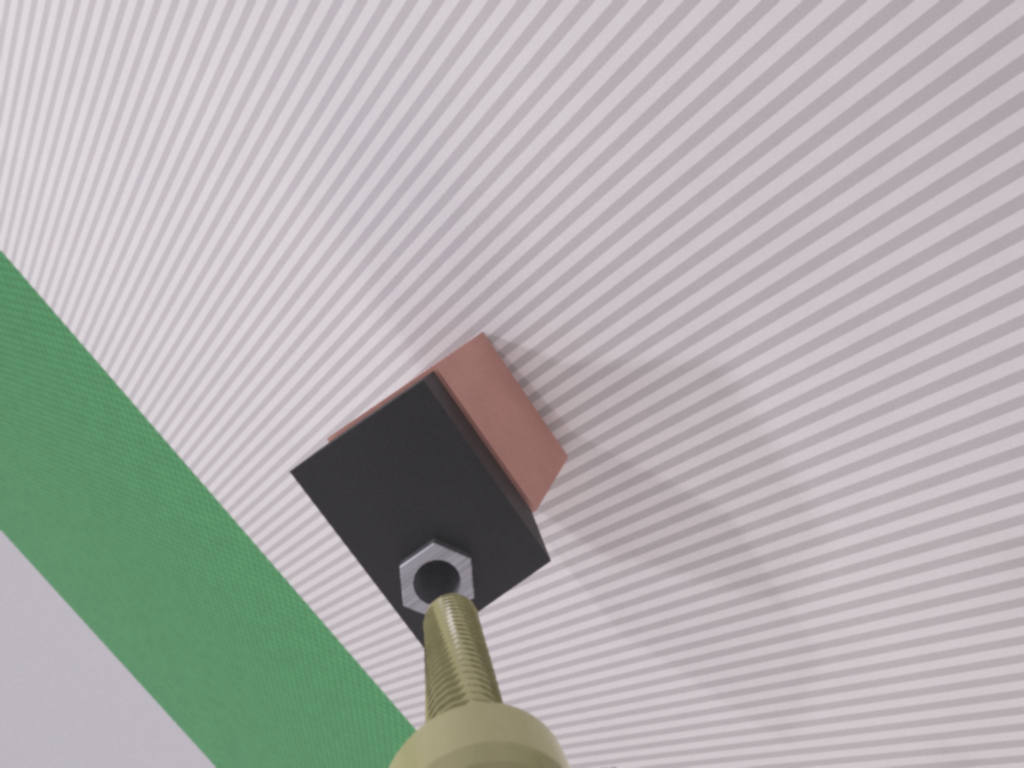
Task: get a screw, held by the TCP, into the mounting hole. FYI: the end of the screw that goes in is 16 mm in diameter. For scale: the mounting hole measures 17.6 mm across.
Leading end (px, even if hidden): (451, 620)
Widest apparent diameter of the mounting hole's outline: 48 px
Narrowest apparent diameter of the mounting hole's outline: 45 px
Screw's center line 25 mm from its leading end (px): (457, 662)
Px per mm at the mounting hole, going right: 2.7
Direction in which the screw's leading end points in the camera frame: [-0.17, 0.04, 0.98]
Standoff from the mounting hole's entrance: 45 mm
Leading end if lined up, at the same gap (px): (428, 653)
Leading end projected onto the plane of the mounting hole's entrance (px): (454, 556)

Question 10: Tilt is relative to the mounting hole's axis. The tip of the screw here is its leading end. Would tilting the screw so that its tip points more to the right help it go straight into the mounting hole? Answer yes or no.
yes

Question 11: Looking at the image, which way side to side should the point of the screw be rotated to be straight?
Right

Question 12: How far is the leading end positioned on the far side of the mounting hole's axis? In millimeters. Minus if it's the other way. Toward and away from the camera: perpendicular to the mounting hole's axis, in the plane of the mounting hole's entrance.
-10

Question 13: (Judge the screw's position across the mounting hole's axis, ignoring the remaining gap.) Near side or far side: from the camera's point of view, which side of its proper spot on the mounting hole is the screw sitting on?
Near side

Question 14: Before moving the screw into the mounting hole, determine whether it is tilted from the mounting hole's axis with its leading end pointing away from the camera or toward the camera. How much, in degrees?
7 deg away

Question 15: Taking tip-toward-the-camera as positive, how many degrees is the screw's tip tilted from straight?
-7 degrees
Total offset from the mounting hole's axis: 12 mm
